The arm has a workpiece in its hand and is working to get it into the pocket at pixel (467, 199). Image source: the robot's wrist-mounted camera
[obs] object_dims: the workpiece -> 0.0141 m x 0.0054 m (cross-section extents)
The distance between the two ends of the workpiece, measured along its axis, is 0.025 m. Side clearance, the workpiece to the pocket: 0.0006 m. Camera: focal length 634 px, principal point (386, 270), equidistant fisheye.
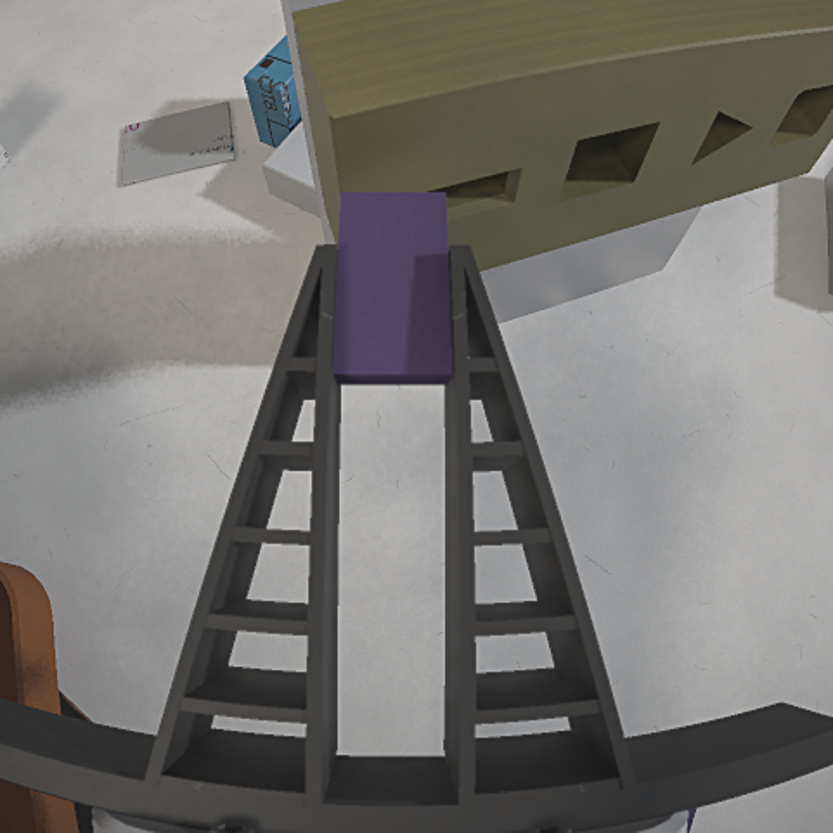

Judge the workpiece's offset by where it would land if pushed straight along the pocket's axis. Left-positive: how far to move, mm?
-10.2 mm
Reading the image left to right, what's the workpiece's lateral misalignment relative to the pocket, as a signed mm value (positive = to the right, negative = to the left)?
-10.2 mm
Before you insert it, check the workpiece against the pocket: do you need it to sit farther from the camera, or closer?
Farther
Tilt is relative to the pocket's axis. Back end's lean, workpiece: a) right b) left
b
